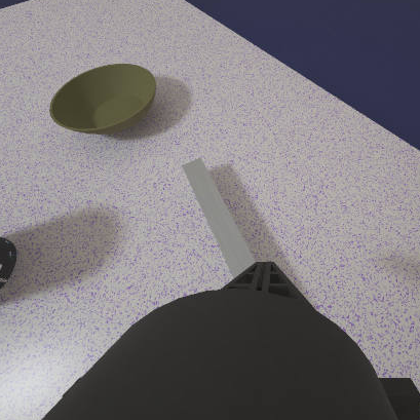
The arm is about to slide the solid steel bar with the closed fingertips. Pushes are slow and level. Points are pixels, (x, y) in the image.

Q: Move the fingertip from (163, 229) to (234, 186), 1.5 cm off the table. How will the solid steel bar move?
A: It slides, and turns clockwise by about 25° (seen from above).
